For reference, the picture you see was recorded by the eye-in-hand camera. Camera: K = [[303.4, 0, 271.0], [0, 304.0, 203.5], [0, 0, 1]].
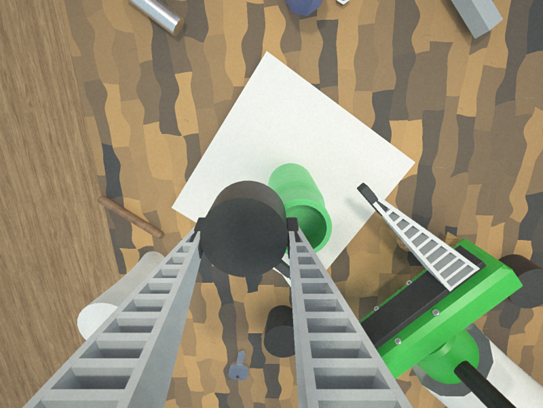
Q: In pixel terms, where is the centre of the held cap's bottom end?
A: (248, 216)
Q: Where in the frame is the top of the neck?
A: (301, 229)
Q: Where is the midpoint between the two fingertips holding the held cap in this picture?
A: (248, 222)
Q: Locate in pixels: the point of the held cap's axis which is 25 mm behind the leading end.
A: (244, 237)
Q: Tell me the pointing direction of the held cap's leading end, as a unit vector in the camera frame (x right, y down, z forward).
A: [0.01, -0.34, 0.94]
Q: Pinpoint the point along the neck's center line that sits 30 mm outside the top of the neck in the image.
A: (307, 254)
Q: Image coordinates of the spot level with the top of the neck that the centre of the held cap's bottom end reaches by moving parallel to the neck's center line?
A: (249, 214)
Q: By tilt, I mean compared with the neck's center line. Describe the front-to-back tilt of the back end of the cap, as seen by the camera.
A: Leaning away from the camera
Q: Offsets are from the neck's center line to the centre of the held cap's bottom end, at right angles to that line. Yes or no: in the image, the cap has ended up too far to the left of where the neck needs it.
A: Yes
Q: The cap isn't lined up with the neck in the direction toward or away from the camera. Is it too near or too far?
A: Too near
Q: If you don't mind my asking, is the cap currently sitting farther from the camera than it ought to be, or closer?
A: closer
